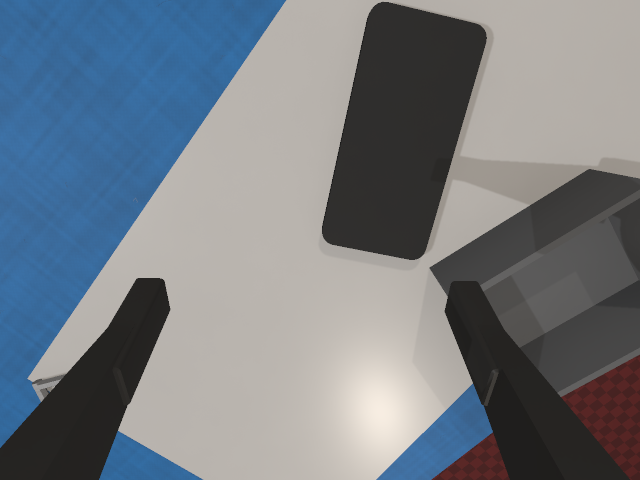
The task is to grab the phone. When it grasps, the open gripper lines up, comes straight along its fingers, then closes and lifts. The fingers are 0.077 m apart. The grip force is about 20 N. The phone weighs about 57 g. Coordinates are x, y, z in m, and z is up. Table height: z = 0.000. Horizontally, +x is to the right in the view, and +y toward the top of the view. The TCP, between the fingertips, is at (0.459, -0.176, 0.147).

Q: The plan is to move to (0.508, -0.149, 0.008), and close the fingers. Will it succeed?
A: No

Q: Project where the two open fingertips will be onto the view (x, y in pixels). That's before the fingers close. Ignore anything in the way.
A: (329, 151) and (462, 154)
